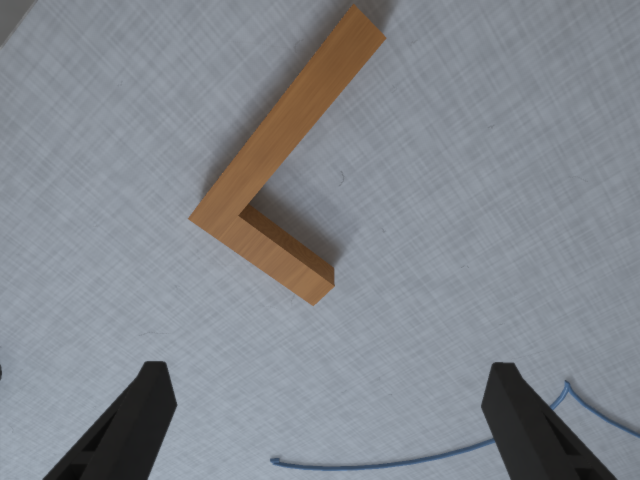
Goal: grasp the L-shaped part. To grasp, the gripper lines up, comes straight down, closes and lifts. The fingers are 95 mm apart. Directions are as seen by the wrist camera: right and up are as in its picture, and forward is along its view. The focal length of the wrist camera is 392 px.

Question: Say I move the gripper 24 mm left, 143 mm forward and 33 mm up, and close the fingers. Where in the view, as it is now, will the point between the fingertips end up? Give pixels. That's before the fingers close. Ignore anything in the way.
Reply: (287, 256)

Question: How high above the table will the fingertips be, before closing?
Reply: 4 mm

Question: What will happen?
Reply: It's held firmly, and lifts cleanly.

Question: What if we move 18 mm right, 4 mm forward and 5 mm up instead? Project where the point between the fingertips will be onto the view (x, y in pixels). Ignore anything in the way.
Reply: (386, 363)

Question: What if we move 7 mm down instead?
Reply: (327, 407)

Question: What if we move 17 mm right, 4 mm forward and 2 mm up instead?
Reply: (381, 372)

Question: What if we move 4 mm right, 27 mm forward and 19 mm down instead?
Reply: (337, 409)
